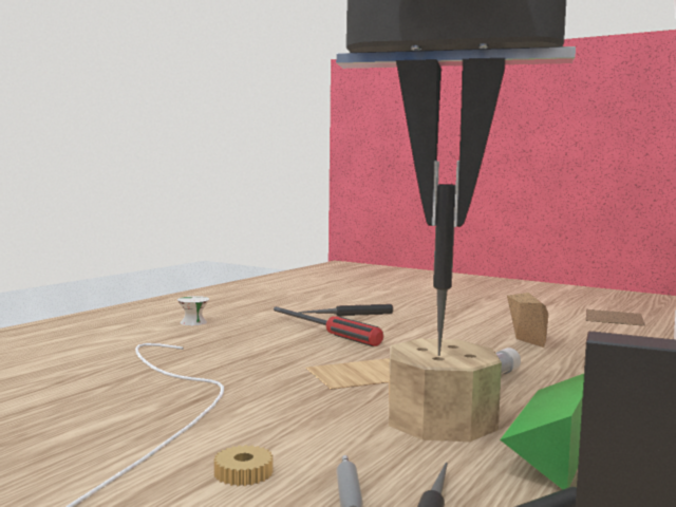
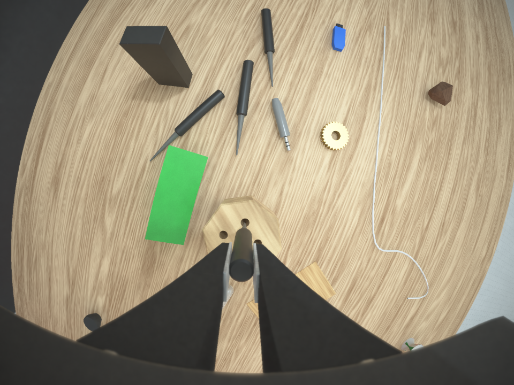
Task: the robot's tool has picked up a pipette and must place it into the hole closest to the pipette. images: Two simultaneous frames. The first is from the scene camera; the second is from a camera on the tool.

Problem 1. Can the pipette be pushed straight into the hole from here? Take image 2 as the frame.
Yes. It's lined up and straight, so guide it straight in.
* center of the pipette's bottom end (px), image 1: (439, 355)
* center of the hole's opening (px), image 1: (438, 358)
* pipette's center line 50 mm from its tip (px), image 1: (443, 267)
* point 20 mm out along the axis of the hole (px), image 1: (439, 324)
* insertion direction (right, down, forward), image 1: [-0.01, 0.99, 0.13]
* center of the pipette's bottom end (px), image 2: (244, 223)
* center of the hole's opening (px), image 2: (245, 222)
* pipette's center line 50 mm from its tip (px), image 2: (243, 240)
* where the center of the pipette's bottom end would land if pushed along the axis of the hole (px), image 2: (244, 222)
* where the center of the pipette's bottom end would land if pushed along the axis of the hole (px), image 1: (439, 358)
